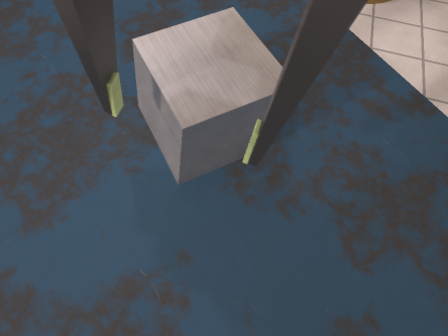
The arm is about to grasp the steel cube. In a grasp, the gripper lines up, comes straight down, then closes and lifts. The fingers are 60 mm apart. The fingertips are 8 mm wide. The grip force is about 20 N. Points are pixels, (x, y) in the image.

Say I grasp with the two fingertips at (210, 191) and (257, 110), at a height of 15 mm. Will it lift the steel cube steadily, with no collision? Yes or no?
No
